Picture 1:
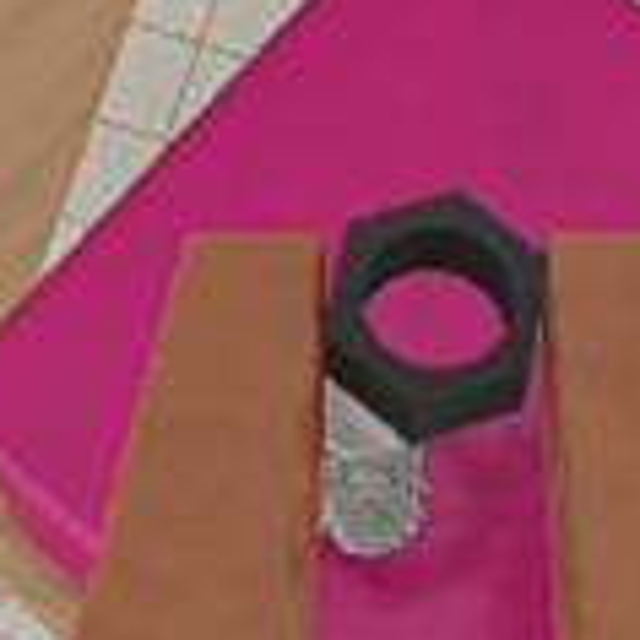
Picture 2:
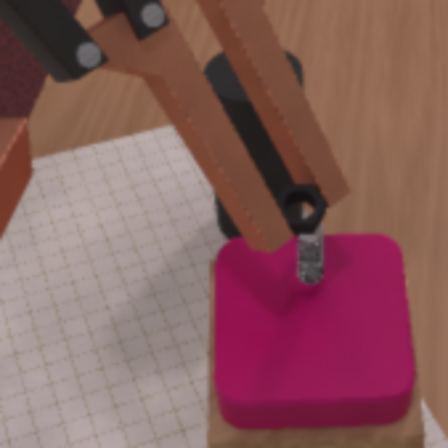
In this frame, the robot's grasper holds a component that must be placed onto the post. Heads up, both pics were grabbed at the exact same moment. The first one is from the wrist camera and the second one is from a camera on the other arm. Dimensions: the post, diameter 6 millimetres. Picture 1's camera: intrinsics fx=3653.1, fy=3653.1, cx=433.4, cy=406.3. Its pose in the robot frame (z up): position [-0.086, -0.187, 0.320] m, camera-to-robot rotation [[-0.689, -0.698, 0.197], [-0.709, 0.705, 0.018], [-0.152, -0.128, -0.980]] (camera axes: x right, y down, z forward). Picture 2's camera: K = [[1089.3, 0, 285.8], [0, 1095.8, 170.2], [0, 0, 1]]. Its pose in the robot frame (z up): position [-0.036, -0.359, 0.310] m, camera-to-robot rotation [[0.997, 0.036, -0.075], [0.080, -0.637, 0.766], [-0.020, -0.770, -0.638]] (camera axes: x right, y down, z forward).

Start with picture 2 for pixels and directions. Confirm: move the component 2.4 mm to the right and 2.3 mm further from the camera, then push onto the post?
Not yet. Tilt the component's back end 5 degrees further from the camera, pivoting on its leading end. Then make that move, and push it straight on.
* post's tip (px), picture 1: (362, 400)
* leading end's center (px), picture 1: (431, 339)
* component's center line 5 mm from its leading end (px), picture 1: (437, 297)
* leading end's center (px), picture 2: (299, 216)
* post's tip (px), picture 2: (310, 231)
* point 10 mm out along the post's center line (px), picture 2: (311, 205)
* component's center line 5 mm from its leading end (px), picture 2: (299, 204)
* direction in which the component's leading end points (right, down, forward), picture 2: [0.01, 0.53, 0.85]
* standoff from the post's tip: 9.2 mm
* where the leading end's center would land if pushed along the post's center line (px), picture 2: (299, 239)
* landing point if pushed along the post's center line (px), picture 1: (431, 399)
